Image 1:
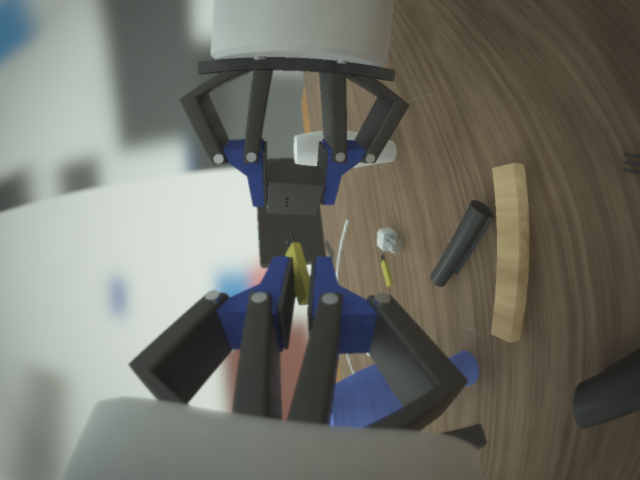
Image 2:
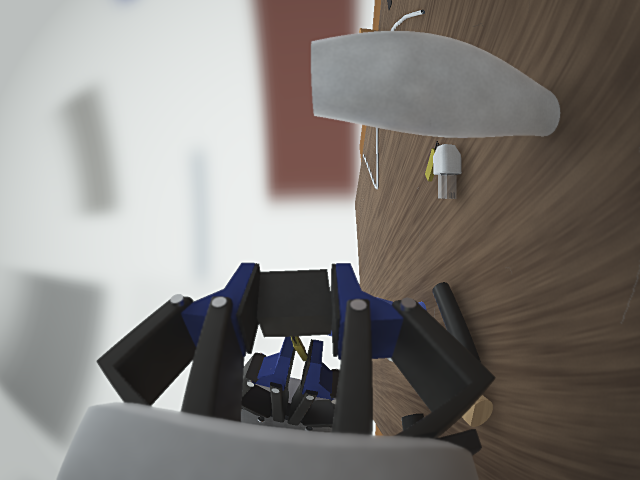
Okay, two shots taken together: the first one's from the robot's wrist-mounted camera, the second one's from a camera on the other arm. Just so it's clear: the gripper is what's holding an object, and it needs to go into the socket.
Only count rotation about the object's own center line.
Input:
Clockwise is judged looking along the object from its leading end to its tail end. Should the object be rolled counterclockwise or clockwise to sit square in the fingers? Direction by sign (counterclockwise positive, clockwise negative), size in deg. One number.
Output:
-28

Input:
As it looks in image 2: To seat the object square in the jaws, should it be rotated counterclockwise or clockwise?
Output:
Clockwise
